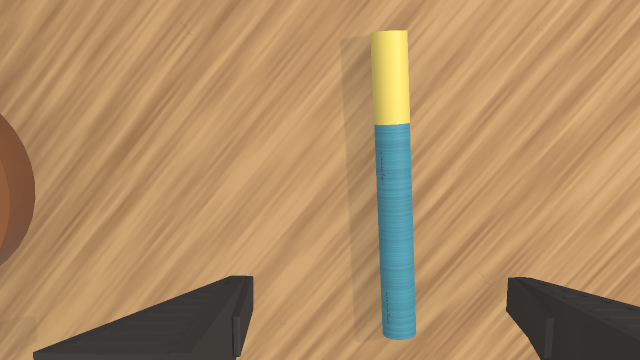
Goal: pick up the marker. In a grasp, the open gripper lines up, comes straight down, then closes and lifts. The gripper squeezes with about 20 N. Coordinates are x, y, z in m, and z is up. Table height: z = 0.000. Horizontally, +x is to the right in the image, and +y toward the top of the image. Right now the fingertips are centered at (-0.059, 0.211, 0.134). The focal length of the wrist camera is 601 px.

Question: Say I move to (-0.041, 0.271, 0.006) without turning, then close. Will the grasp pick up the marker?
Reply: Yes
